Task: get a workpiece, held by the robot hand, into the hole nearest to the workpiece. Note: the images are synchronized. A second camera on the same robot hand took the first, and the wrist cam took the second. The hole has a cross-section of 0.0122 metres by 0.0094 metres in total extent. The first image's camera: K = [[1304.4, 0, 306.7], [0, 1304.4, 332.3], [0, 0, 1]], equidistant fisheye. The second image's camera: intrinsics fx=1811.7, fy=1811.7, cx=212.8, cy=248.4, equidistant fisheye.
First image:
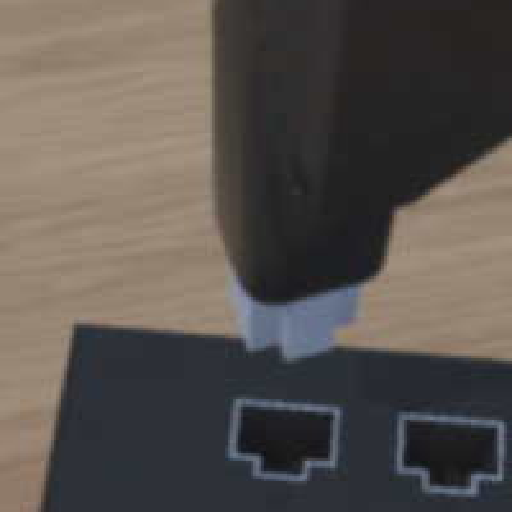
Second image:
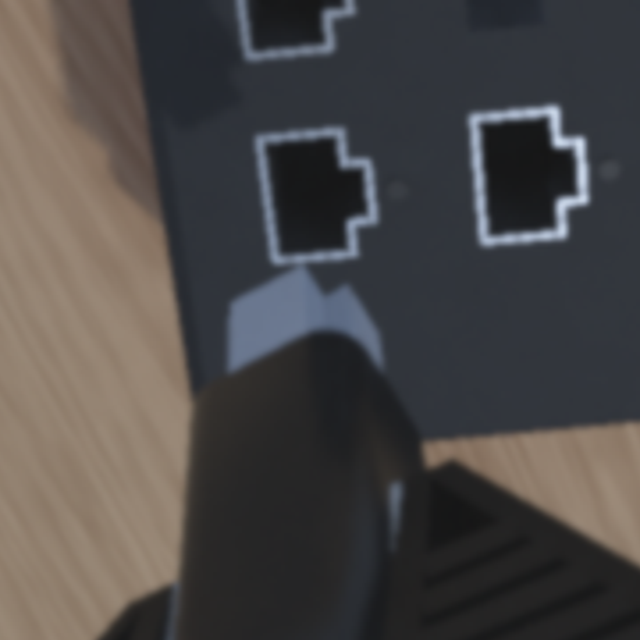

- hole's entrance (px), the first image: (284, 433)
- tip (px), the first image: (292, 311)
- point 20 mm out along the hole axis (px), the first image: (289, 353)
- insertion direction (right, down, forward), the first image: [-0.04, 0.51, 0.86]
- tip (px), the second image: (303, 339)
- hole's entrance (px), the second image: (307, 196)
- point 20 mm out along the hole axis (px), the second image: (302, 289)
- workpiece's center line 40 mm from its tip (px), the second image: (316, 630)
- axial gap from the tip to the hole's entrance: 29.2 mm
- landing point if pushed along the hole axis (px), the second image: (309, 196)
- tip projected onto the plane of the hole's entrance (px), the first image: (284, 434)

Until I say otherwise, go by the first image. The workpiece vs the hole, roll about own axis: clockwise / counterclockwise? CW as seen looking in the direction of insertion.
counterclockwise

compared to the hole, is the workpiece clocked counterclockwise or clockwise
counterclockwise

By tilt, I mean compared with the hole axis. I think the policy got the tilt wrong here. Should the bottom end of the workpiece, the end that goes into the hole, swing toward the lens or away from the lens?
toward

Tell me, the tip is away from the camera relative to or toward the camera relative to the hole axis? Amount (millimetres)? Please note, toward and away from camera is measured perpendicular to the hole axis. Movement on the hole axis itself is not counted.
toward, 0.2 mm
